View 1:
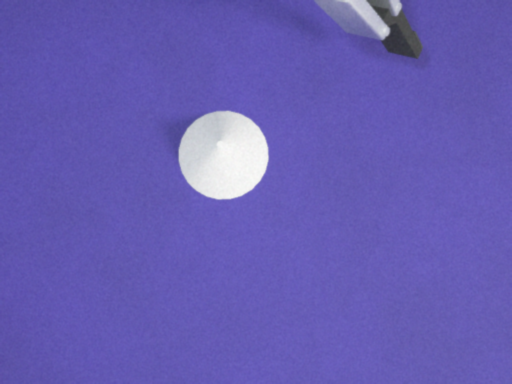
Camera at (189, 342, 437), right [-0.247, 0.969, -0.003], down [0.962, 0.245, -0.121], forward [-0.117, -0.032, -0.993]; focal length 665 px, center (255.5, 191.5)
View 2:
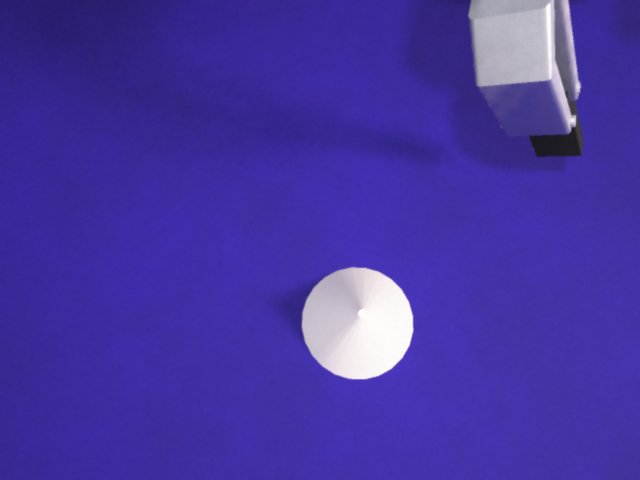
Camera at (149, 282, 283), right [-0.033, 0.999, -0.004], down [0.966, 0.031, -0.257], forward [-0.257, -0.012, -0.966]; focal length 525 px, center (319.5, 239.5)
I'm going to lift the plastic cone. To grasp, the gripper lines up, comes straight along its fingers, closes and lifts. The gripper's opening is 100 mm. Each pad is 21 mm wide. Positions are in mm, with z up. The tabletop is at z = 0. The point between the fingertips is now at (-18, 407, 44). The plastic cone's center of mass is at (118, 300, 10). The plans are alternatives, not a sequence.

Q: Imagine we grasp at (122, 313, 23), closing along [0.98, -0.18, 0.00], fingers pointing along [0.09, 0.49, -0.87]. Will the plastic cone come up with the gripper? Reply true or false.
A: false

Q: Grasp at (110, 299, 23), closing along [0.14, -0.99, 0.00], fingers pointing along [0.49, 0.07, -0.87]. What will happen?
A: It slips out of the fingers as they lift.
